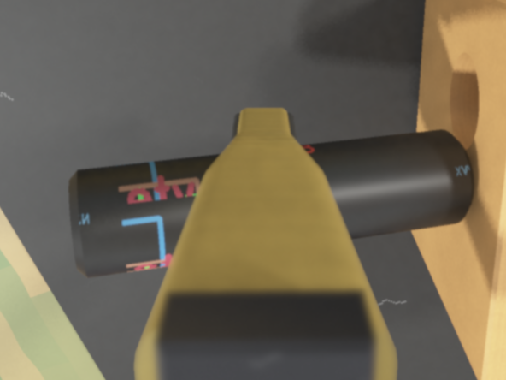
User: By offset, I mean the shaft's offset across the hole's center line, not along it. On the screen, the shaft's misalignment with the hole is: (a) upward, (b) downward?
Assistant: (b) downward

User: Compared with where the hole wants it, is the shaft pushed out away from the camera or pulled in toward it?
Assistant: Pulled in

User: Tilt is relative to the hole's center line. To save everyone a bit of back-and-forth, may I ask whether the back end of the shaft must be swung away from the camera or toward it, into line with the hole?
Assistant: Away

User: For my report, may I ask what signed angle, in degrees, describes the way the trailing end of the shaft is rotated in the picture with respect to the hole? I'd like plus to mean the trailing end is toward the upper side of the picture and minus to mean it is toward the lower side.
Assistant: -5°

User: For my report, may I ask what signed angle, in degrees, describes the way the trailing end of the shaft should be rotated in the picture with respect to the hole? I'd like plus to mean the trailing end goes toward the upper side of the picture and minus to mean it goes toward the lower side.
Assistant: +5°

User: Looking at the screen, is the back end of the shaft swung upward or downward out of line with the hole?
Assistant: downward
